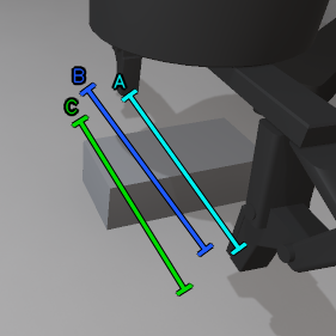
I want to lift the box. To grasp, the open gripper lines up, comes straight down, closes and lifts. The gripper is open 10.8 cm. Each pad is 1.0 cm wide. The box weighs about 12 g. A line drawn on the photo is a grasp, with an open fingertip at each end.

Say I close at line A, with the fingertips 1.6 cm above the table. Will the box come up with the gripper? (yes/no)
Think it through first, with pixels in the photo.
Open fingertips: (129, 95) and (238, 248)
Way in: clear.
The fingers overlap it by 0.6 cm from their tips.
Width at the pads: 3.2 cm
Once gripped, the pads press on it head-on.
Weight: about 12 g
Center of mass: (169, 169), 0.2 cm horizontally from the middle of where it's gripped
The pads can hold that.
Answer: yes
